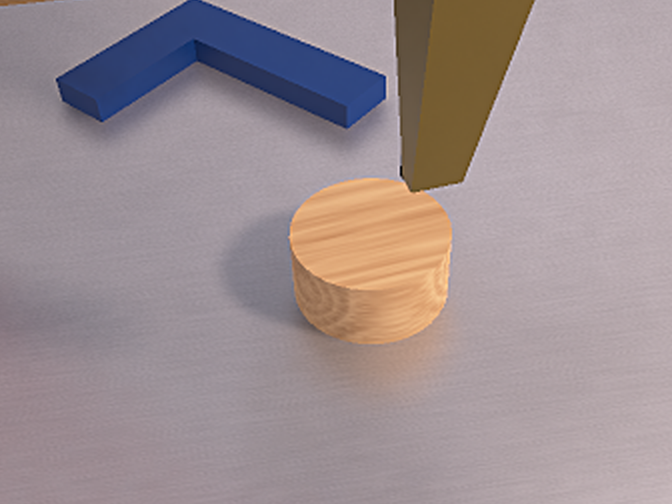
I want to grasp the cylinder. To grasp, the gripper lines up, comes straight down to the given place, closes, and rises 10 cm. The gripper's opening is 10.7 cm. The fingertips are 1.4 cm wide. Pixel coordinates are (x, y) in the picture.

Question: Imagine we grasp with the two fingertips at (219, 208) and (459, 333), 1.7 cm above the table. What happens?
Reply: It's held firmly, and lifts cleanly.
